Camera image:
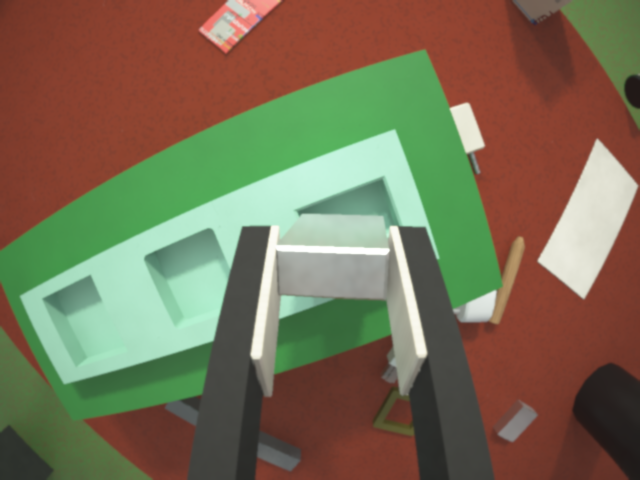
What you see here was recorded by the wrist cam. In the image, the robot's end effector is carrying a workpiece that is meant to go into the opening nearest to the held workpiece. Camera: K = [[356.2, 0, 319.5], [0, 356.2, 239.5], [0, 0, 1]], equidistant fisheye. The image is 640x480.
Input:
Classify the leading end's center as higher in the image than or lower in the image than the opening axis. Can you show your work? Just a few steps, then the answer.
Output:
Leading end at (342, 233), opening at (349, 220)
Gap along the axis ≈ 10.1 mm
Pushed straight in, it lands at (340, 228)
Its miss has a component of 8.5 px toward the bottom of the picture
Scale that way ≈ 2.77 px/mm
Offset = 8.5 / 2.77 = 3.1 mm
Final answer: Lower
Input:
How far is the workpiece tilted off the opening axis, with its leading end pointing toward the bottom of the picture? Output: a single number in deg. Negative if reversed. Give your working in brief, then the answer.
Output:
Leading end at (342, 233)
30 mm back along its center line: (333, 264)
If it were straight, that would be at (349, 251)
The difference has a component of 13.4 px toward the bottom of the picture
At about 3.92 px/mm, that's 13.4 / 3.92 = 3.4 mm
Its rear end leans asin(3.4 / 30) = 7° that way, so its leading end points toward the top of the picture
Final answer: -7
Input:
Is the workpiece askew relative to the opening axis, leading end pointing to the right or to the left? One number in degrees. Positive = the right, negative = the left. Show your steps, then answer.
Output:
Leading end at (342, 233)
30 mm back along its center line: (333, 264)
If it were straight, that would be at (349, 251)
The difference has a component of 15.8 px to the left
At about 4.01 px/mm, that's 15.8 / 4.01 = 3.9 mm
Its rear end leans asin(3.9 / 30) = 7° that way, so its leading end points to the right
Final answer: 7
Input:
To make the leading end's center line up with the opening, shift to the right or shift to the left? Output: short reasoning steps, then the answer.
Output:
Leading end at (342, 233), opening at (349, 220)
Gap along the axis ≈ 10.1 mm
Pushed straight in, it lands at (340, 228)
Its miss has a component of 9.0 px to the left
Scale that way ≈ 2.78 px/mm
Offset = 9.0 / 2.78 = 3.2 mm
Final answer: Right
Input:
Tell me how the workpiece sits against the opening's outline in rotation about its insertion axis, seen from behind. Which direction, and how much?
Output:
Clockwise, 21 degrees
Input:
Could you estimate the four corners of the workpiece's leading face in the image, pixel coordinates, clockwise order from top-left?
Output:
(305, 215), (380, 217), (379, 250), (305, 247)
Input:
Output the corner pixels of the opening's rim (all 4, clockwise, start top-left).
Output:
(296, 211), (383, 178), (401, 229), (316, 261)
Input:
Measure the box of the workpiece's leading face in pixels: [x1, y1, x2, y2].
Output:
[305, 215, 380, 250]
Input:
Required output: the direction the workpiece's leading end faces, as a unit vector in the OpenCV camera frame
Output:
[0.13, -0.28, 0.95]
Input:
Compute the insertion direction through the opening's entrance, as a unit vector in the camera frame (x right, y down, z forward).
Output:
[0.00, -0.17, 0.99]
